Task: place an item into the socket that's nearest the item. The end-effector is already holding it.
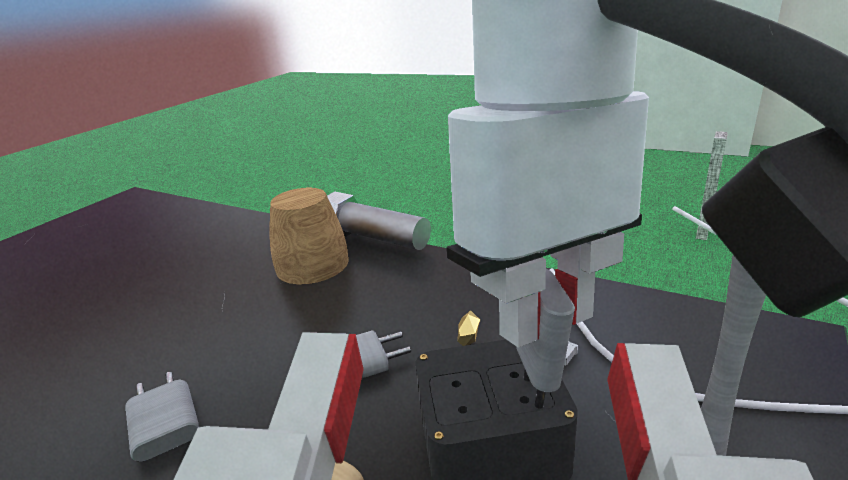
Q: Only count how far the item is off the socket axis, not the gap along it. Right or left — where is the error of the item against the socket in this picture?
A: Right
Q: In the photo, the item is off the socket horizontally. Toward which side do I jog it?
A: The left side
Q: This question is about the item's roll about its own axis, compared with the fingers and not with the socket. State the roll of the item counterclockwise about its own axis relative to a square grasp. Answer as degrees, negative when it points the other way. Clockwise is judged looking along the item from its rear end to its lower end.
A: -22
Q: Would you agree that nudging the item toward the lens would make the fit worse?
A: Yes
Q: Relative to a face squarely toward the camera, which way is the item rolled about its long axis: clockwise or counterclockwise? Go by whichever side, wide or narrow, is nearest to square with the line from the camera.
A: Counterclockwise
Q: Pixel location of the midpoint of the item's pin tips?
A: (533, 392)
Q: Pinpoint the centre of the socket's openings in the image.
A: (519, 386)
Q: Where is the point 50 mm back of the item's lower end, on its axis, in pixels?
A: (544, 316)
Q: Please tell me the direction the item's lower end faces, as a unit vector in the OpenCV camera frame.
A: [-0.01, 0.87, 0.49]
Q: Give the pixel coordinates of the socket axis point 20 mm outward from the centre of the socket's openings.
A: (519, 358)
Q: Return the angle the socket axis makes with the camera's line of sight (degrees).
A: 46°
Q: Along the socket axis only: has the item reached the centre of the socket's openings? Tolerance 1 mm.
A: Yes
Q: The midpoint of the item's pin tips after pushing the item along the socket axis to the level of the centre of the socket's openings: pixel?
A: (533, 393)
